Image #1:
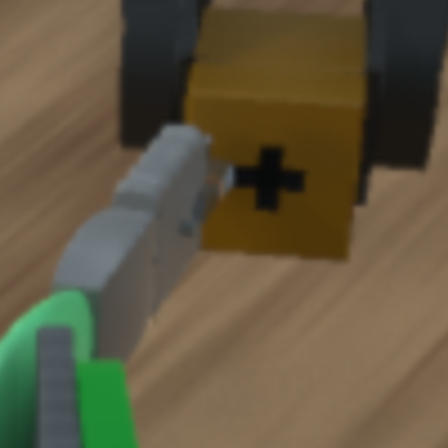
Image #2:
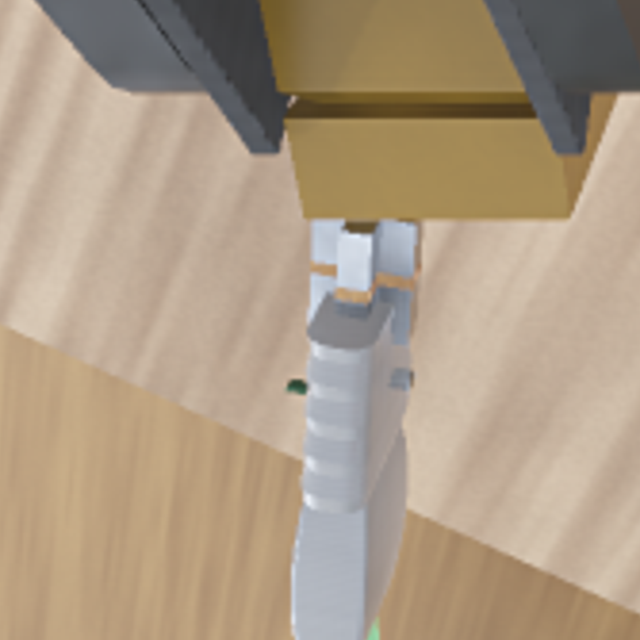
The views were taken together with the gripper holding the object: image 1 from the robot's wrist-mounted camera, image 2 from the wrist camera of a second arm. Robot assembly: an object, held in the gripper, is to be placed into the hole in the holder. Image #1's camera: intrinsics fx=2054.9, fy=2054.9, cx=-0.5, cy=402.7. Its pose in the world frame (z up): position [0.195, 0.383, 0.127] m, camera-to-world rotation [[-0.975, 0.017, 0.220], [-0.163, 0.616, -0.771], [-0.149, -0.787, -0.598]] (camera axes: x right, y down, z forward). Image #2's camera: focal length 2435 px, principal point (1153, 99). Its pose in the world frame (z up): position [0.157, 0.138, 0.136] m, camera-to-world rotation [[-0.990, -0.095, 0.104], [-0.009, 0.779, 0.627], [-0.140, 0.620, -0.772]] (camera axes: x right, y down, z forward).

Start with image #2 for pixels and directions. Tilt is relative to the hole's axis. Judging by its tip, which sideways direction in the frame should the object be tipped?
Left
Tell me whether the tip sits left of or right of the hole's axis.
Left
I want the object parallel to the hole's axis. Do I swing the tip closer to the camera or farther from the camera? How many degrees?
Farther, 5°
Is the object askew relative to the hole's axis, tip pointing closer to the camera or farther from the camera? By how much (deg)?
Closer, 5°
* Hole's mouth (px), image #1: (269, 178)
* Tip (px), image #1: (199, 166)
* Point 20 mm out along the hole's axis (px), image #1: (258, 279)
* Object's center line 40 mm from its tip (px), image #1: (39, 382)
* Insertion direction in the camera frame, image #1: [0.15, -0.48, 0.86]
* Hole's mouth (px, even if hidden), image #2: (470, 156)
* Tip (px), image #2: (369, 207)
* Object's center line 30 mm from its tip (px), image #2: (347, 587)
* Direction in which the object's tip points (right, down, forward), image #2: [0.21, -0.84, -0.49]
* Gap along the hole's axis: 2.5 mm
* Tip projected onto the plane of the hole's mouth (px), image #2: (362, 171)
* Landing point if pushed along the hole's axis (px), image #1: (201, 155)
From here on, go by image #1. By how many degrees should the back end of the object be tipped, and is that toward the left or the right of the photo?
12°, toward the right.
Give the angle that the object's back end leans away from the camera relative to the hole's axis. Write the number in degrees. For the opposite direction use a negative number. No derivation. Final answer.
1
